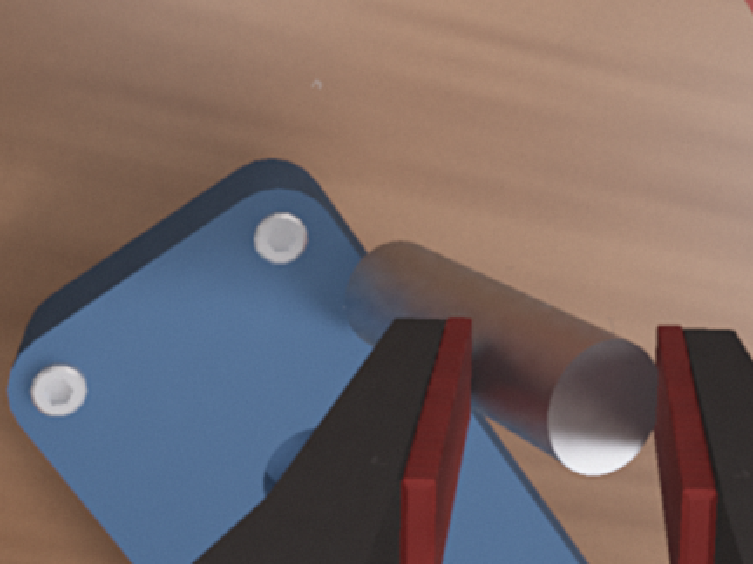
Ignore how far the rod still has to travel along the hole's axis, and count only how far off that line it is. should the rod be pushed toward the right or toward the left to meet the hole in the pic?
toward the left
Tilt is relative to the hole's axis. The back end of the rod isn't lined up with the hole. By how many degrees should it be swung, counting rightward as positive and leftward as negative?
-19°
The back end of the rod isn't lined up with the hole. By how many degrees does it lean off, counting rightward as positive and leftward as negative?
+19°
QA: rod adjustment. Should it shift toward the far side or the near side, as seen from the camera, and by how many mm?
Far side, 18.5 mm
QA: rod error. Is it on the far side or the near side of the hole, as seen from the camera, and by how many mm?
Near side, 18.5 mm
